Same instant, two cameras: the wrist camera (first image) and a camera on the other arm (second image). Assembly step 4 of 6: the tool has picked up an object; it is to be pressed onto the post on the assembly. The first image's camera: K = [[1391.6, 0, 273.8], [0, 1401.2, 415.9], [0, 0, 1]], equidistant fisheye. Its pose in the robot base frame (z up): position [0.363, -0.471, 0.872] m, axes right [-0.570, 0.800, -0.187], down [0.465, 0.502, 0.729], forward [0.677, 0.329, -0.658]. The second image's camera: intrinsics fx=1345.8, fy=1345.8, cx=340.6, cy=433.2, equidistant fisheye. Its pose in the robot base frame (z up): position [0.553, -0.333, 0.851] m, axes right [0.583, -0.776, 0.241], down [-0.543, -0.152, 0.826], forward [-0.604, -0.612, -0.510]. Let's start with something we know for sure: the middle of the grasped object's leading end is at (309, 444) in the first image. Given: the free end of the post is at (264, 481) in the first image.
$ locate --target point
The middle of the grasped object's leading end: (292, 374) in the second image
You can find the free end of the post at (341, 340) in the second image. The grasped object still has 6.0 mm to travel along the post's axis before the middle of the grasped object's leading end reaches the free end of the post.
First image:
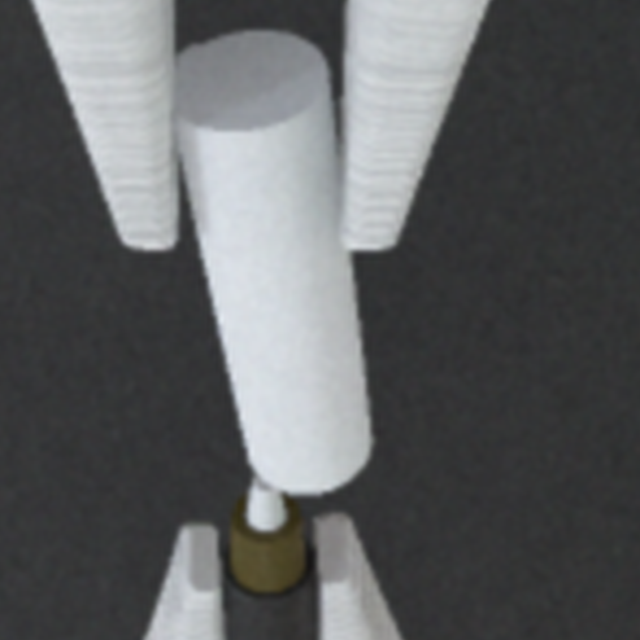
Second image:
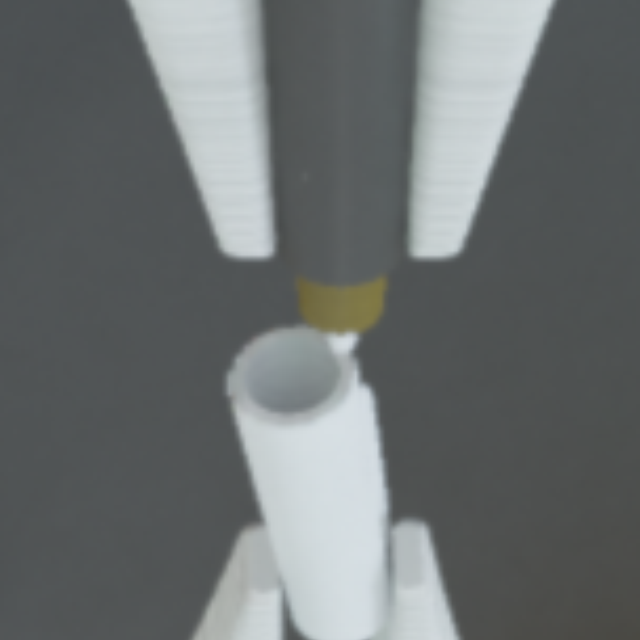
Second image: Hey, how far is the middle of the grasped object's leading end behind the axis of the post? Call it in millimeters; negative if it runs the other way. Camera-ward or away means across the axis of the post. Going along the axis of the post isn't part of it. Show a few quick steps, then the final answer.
The second image: leading end at (292, 374), post at (341, 340)
The first image: leading end at (309, 444), post at (264, 481)
Let g be the gap along the axis, d the offset away from the second image's camera, and s the offset to the right in the second image
s ≈ -5.2 mm
In the second image it looks 3.6 mm out along the axis: 0.6 g - 0.8 d - 0.03 s = 3.6
In the first image it looks 3.8 mm out along the axis: 0.63 g + 0.78 d + 0.01 s = 3.8
Solving: g = 5.9 mm, d = 0.1 mm
So: 0.1
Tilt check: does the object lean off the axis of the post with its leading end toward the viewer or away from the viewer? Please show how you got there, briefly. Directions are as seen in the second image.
Leading end at (292, 374)
50 mm back along its center line: (339, 597)
If it were straight, that would be at (303, 583)
The difference has a component of 16.5 px toward the viewer
At about 6.5 px/mm, that's 16.5 / 6.5 = 2.5 mm
Its rear end leans asin(2.5 / 50) = 3° that way, so its leading end points away from the viewer
So: Away
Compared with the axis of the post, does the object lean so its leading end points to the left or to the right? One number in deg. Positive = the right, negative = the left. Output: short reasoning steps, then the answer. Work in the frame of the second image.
Leading end at (292, 374)
50 mm back along its center line: (339, 597)
If it were straight, that would be at (303, 583)
The difference has a component of 36.3 px to the right
At about 7.25 px/mm, that's 36.3 / 7.25 = 5.0 mm
Its rear end leans asin(5.0 / 50) = 6° that way, so its leading end points to the left
So: -6
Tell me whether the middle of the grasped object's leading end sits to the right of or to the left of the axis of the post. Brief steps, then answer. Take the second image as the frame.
Leading end at (292, 374), post at (341, 340)
Gap along the axis ≈ 6.0 mm
Pushed straight on, it lands at (290, 340)
Its miss has a component of 50.7 px to the left
Scale that way ≈ 9.71 px/mm
Offset = 50.7 / 9.71 = 5.2 mm
So: Left
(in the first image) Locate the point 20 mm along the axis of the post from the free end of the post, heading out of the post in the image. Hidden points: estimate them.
(258, 360)
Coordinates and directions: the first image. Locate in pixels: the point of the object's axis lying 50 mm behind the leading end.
(248, 89)
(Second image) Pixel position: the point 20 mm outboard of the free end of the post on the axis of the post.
(341, 444)
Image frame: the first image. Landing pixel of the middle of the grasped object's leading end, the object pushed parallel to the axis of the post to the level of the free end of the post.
(310, 478)
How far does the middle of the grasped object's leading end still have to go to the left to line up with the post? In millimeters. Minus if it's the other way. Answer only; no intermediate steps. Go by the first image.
5.2
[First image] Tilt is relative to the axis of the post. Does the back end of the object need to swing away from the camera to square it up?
Yes
